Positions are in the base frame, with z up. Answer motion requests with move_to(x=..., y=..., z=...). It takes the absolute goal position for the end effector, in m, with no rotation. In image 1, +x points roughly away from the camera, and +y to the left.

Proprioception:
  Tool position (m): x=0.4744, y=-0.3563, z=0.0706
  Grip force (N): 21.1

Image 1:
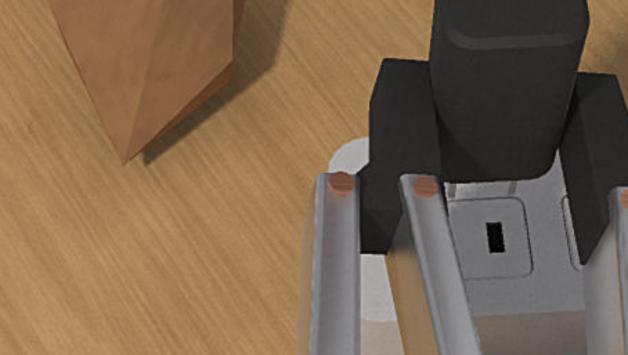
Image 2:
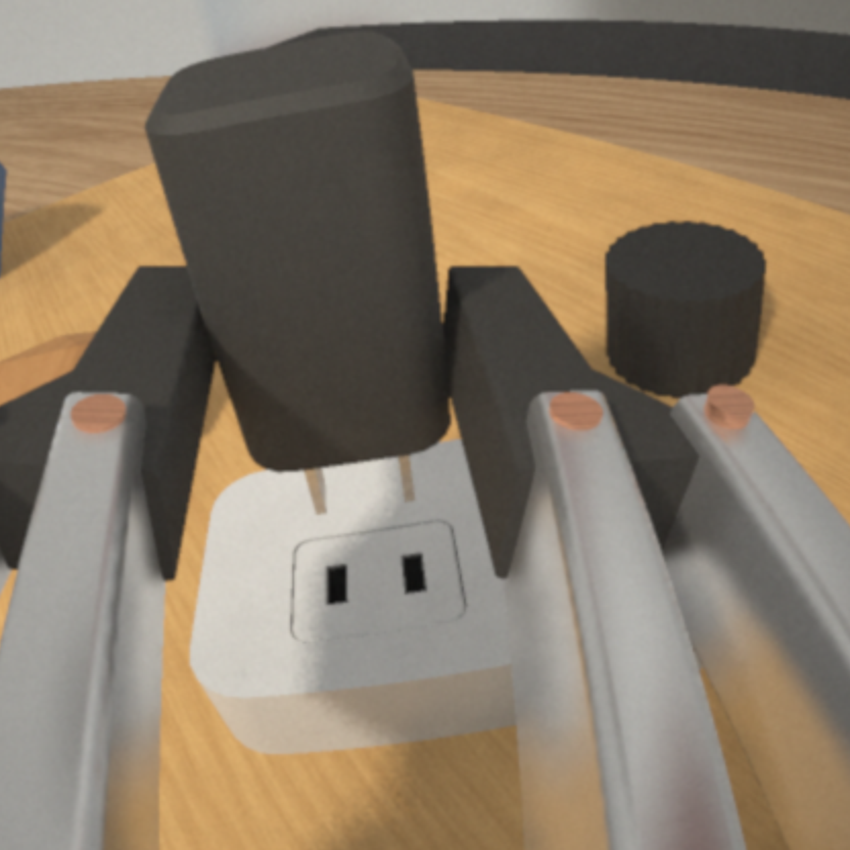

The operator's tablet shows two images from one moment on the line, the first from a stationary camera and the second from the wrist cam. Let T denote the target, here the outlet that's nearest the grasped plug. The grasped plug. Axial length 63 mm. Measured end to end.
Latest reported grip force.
21.1 N
